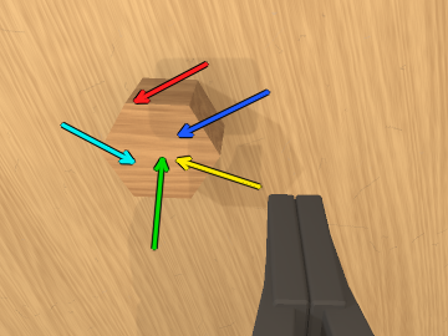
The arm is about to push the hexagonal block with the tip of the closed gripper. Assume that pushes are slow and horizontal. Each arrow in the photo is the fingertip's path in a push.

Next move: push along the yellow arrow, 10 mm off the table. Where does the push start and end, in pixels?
From (259, 186) to (178, 160)

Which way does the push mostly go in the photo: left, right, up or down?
left

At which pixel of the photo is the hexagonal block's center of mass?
(166, 137)

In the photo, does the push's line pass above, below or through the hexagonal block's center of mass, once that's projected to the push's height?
Below it

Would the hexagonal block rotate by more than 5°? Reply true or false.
true
